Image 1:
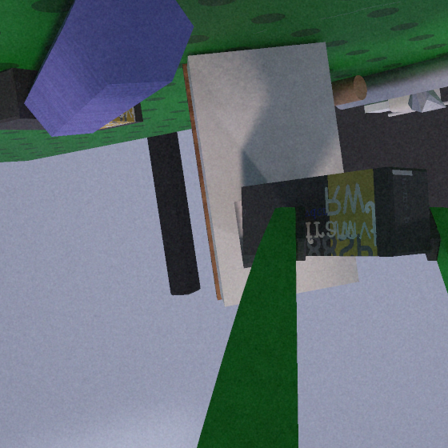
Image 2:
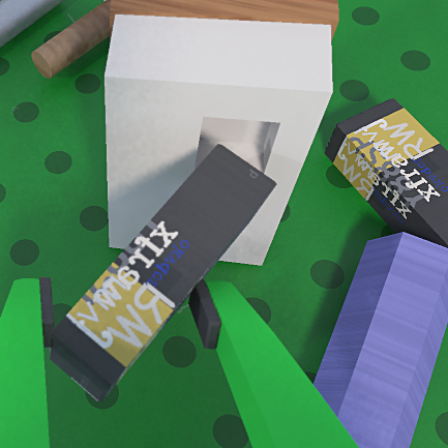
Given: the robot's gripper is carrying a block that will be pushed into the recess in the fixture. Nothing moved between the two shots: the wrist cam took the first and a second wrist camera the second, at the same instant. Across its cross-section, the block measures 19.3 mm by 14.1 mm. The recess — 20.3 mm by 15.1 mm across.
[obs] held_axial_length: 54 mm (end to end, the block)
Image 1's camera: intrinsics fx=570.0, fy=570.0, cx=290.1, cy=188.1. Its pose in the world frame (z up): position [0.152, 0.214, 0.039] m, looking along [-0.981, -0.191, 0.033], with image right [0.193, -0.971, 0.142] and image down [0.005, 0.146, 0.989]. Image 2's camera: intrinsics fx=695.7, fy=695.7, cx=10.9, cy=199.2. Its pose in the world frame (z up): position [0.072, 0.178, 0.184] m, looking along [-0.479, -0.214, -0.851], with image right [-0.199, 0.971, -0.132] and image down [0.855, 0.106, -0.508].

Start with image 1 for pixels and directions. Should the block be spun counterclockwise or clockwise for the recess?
Counterclockwise
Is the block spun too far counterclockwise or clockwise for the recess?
Clockwise
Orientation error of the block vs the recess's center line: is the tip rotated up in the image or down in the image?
Down
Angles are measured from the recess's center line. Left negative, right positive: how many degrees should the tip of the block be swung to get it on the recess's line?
31°
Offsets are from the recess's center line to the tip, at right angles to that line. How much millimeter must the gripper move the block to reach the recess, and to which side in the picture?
2 mm to the right
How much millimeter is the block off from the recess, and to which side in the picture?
2 mm to the left
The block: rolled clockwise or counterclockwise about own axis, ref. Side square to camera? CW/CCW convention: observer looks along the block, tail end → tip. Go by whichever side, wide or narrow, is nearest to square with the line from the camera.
Clockwise
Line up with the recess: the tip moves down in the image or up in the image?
Down
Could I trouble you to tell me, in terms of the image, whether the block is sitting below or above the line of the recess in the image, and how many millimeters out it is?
Above, 4 mm
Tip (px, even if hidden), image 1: (260, 220)
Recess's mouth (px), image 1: (263, 231)
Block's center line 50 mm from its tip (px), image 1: (398, 211)
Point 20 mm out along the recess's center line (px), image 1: (274, 237)
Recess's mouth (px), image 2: (234, 148)
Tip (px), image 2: (236, 182)
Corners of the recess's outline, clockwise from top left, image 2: (202, 116), (280, 122), (262, 176), (193, 170)
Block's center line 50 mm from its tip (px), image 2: (88, 356)
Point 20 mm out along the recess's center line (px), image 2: (229, 229)
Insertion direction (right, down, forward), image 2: [0.20, -0.85, 0.48]
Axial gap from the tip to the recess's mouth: 6 mm
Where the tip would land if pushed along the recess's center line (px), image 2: (238, 158)
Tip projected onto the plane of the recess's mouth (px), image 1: (257, 219)
